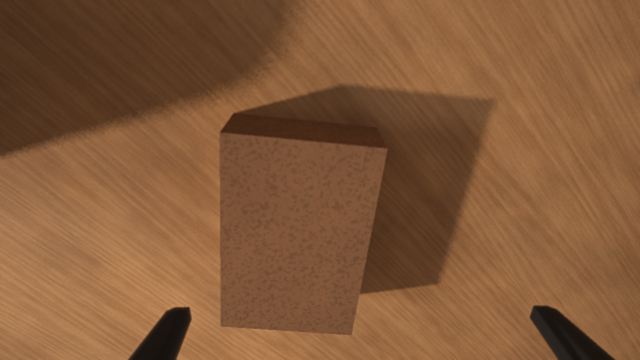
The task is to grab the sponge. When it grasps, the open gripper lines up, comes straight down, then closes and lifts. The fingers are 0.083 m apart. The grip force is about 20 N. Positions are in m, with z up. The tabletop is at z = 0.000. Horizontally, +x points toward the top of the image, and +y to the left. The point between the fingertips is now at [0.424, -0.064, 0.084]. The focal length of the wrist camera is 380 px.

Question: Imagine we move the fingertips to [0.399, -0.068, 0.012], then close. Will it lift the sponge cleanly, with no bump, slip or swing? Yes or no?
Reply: No

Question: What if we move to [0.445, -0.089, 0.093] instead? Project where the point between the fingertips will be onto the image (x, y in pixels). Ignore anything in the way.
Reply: [496, 260]
